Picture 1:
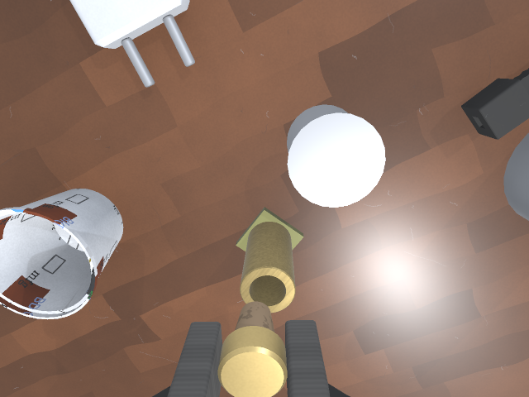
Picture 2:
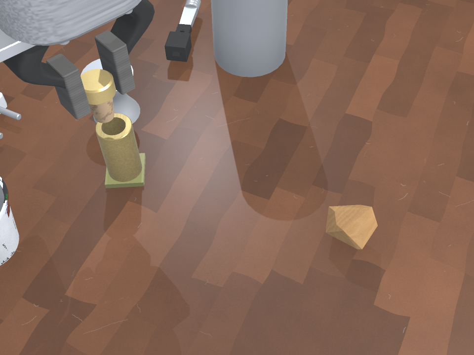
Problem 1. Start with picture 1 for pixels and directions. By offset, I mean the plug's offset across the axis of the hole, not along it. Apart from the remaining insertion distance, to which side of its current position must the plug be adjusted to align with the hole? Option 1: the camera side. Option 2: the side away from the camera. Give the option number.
1
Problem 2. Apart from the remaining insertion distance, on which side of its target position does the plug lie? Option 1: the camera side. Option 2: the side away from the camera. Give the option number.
2
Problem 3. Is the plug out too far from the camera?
Yes
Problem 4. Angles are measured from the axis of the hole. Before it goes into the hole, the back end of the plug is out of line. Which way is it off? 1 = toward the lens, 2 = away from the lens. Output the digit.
1
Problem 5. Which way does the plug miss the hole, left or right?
left
